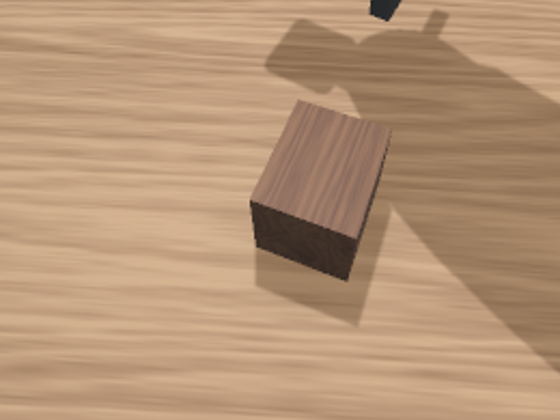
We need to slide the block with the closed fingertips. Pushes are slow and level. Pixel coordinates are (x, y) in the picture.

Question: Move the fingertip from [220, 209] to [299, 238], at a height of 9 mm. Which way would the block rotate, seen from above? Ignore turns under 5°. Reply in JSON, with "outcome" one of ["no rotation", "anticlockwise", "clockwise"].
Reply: {"outcome": "anticlockwise"}
